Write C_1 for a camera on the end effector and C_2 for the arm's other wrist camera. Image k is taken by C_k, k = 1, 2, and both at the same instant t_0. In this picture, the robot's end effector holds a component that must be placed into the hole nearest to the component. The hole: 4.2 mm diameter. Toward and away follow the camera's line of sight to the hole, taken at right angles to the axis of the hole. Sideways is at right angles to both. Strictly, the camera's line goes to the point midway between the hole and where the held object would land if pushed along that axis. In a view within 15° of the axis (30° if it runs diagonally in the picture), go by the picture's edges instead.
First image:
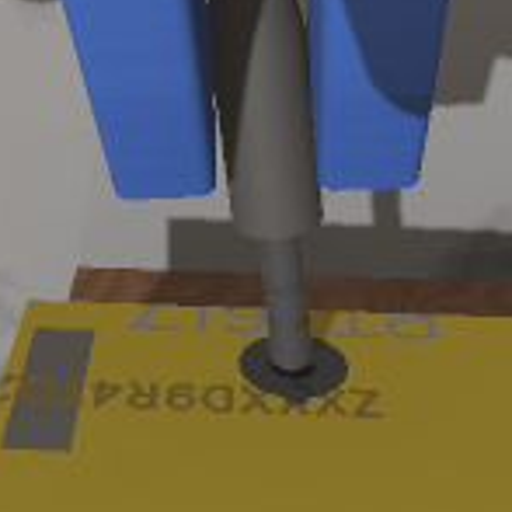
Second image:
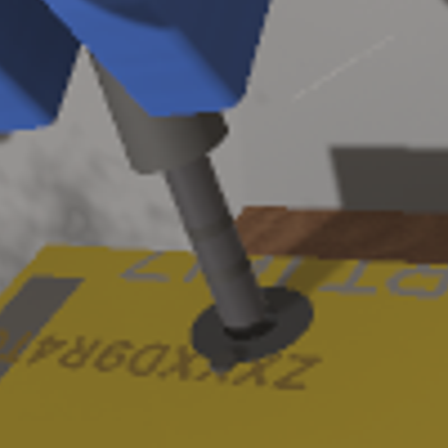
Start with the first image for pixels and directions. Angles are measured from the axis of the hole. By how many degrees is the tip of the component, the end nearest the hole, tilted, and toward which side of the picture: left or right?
9° to the right
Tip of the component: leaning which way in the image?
Right
